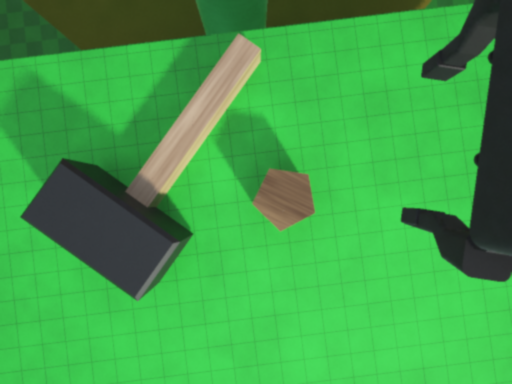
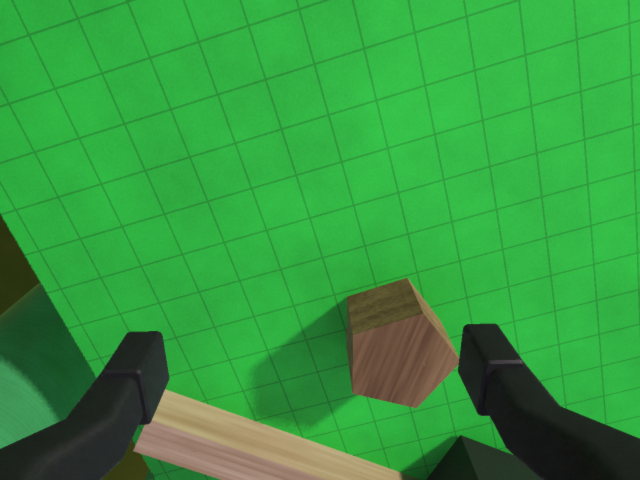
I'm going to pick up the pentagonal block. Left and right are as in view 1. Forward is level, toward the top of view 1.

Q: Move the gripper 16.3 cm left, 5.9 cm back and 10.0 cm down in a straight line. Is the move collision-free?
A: No.
